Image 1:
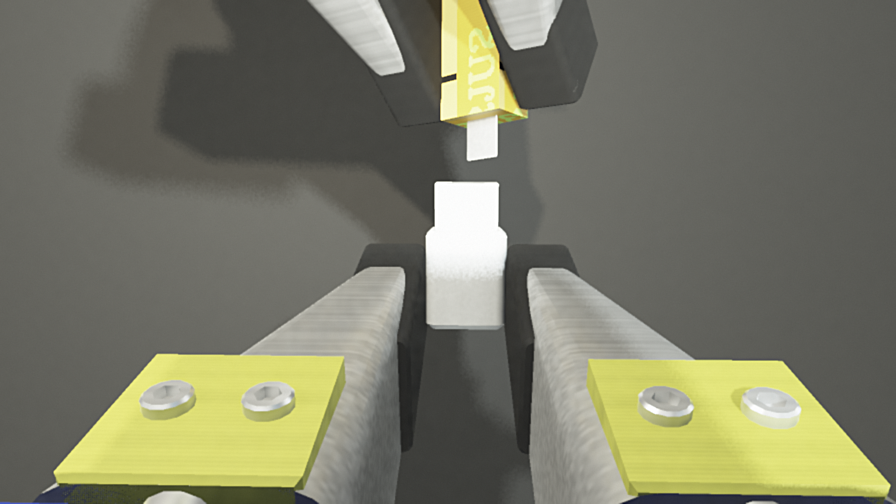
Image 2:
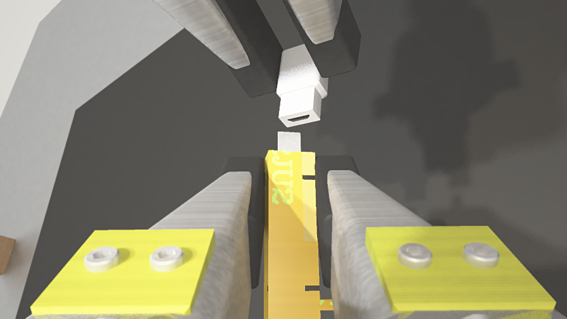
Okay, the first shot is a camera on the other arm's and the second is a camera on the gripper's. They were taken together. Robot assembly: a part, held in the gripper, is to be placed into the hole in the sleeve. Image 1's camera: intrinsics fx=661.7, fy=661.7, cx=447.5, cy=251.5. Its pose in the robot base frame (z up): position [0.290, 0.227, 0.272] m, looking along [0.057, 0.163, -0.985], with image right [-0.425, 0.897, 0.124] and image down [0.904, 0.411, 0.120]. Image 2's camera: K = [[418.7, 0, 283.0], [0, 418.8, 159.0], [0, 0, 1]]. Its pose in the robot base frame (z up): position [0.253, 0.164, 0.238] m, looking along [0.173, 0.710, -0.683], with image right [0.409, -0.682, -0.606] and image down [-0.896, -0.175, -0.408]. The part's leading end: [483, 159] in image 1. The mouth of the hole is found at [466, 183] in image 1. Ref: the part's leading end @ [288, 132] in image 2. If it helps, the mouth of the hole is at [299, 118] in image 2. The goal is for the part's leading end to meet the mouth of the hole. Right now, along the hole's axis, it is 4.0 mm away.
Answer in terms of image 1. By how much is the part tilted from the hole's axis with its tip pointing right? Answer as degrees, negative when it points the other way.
0.3
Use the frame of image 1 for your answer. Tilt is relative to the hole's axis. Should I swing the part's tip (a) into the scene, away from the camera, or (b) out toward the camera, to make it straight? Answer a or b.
a
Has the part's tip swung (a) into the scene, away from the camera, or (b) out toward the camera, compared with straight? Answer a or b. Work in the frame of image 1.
b
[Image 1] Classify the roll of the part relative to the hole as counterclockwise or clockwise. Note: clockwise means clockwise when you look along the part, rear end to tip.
Clockwise
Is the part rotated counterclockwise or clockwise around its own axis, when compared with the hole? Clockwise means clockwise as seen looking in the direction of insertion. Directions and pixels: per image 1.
Clockwise
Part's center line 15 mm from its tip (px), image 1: [483, 69]
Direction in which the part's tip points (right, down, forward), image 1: [-0.01, 1.00, -0.06]
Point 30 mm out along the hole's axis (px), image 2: [288, 223]
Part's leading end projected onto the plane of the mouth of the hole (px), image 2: [290, 120]
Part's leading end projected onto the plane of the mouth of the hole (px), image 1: [483, 183]
